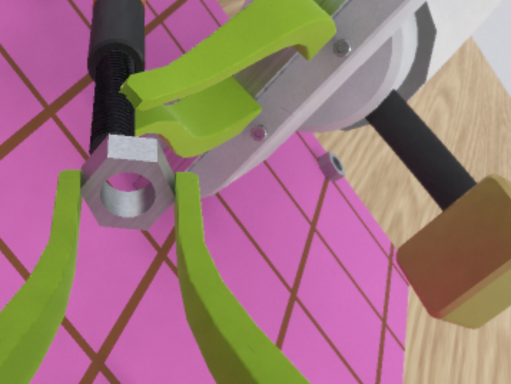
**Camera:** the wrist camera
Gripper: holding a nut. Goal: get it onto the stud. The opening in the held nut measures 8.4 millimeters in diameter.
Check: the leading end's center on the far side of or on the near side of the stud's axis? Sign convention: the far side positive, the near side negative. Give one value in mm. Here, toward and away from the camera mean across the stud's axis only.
-2.9
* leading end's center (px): (128, 170)
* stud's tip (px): (112, 153)
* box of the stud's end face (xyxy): [89, 133, 134, 171]
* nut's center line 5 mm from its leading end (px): (127, 188)
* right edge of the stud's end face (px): (134, 153)
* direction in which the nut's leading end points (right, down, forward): [0.01, -0.59, 0.81]
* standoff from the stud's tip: 9.3 mm
